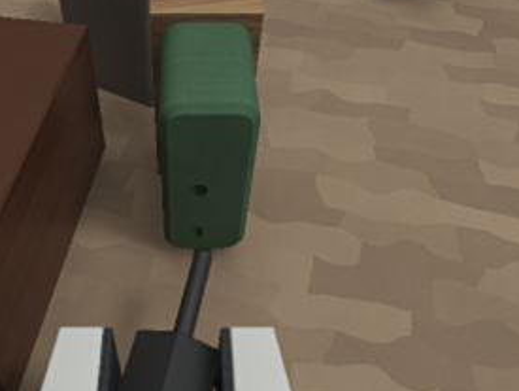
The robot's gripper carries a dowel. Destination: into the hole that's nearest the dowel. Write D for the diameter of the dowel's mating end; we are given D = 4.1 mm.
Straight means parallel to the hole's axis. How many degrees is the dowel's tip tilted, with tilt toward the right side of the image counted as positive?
15°

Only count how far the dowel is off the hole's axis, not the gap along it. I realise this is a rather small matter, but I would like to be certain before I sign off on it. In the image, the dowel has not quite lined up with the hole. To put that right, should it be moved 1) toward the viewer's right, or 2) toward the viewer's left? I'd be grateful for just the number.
2

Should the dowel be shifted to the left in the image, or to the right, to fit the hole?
It should be shifted to the left.

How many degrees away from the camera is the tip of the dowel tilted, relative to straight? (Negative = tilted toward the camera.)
-3°

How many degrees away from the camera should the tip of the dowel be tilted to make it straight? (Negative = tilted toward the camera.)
3°
